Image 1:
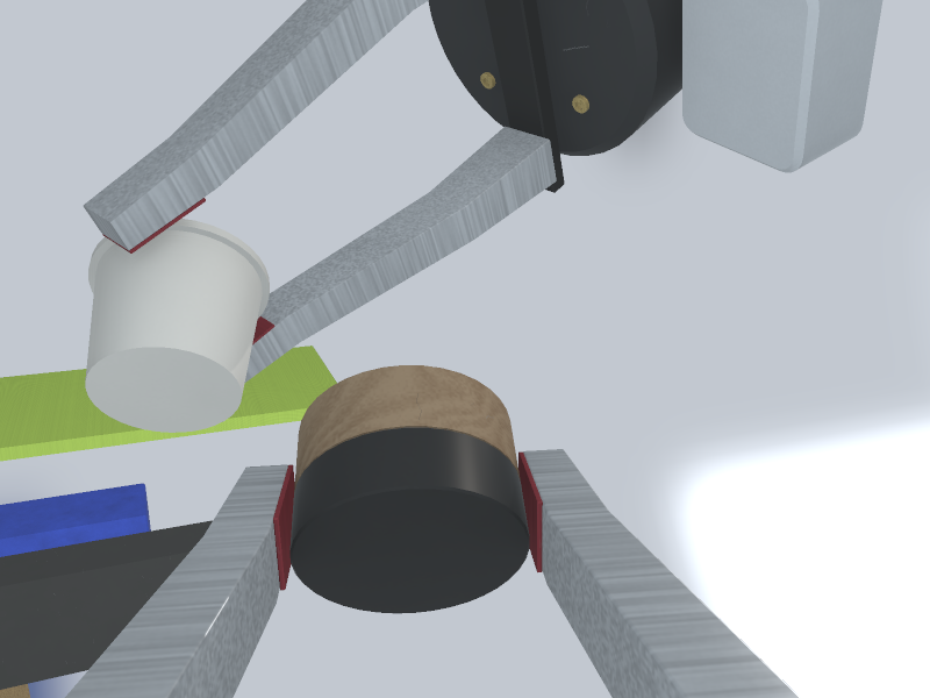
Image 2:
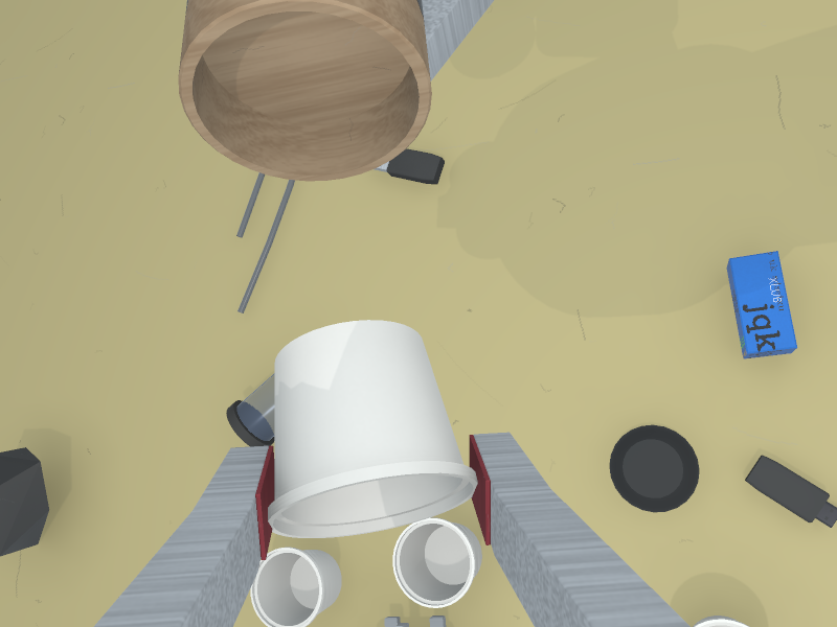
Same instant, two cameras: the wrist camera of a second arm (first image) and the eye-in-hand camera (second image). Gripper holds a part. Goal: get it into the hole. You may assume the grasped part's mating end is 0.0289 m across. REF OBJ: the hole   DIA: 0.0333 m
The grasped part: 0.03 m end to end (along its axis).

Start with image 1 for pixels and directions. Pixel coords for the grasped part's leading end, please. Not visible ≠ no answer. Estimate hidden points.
(165, 392)

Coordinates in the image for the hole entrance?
(406, 436)

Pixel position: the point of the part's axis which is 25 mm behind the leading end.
(179, 297)

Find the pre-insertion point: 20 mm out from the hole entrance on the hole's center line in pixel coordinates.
(402, 355)

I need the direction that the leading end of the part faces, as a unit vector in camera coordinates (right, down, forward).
[0.10, 0.79, -0.61]

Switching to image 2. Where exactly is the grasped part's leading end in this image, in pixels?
(350, 356)

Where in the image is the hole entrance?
(308, 104)

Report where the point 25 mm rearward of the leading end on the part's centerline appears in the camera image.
(370, 481)

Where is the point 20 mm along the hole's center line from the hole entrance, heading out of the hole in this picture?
(308, 213)

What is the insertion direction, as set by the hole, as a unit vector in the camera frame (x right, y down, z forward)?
[-0.07, -0.88, 0.47]

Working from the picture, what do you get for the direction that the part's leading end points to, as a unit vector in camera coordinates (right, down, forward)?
[-0.19, -0.86, 0.46]

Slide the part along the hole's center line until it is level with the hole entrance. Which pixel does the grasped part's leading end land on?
(347, 268)

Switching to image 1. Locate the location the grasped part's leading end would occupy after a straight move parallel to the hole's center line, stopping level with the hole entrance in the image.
(146, 477)

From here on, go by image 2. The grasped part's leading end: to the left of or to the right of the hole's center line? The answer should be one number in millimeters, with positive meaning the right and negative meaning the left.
6.2

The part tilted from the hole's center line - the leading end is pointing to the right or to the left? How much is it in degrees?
left, 7°

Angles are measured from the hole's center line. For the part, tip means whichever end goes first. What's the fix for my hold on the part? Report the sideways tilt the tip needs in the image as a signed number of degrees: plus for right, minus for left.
7°

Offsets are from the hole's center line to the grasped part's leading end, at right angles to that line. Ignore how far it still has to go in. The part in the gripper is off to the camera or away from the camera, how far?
Away from the camera, 46.7 mm.
